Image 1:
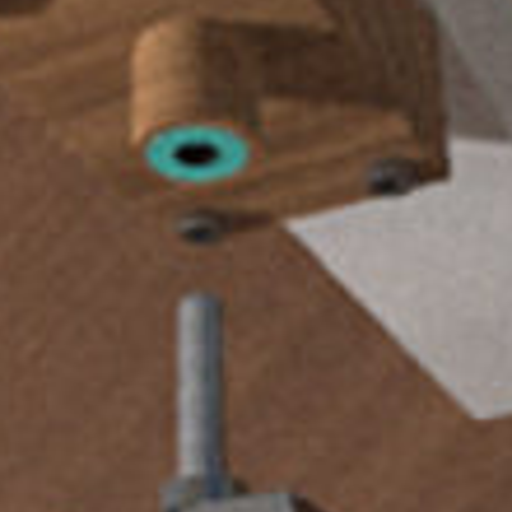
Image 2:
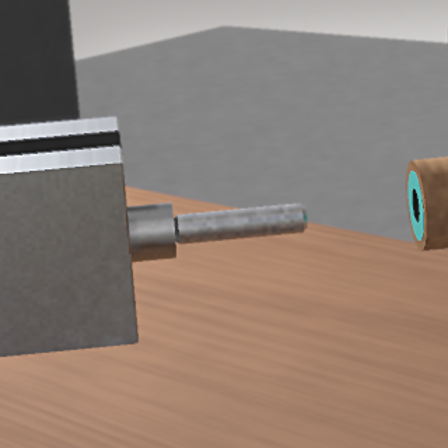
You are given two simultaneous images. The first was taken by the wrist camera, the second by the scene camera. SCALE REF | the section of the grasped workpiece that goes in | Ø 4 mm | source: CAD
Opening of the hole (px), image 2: (416, 205)
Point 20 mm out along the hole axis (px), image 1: (199, 346)

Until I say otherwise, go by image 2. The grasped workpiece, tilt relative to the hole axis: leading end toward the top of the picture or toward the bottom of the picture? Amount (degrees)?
0 degrees
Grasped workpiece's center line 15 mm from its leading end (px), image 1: (203, 455)
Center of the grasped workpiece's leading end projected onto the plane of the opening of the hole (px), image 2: (416, 207)
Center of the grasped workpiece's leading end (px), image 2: (305, 217)

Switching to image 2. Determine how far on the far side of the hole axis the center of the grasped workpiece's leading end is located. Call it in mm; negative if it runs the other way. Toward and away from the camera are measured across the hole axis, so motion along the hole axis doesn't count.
-0.2
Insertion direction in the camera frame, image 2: [0.99, -0.09, 0.05]
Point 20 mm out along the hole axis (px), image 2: (270, 219)
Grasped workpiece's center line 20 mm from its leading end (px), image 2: (159, 231)
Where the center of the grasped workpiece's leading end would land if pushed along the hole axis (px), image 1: (200, 154)

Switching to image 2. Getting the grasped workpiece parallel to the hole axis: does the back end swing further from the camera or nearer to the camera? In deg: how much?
0 degrees
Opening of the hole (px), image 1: (197, 154)
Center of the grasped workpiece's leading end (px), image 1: (201, 298)
